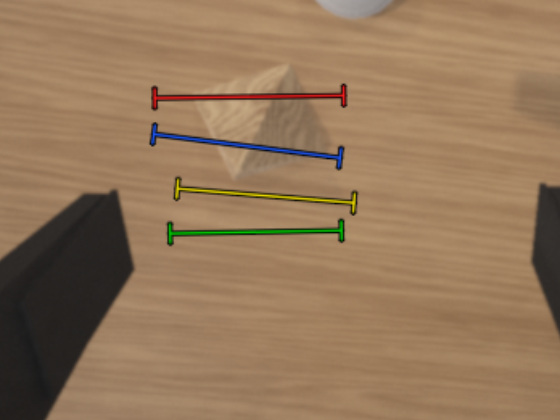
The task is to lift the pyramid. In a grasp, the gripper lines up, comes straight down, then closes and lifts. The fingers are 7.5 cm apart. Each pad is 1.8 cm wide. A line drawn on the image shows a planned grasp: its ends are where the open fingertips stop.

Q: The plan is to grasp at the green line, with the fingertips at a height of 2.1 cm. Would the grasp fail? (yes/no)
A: yes
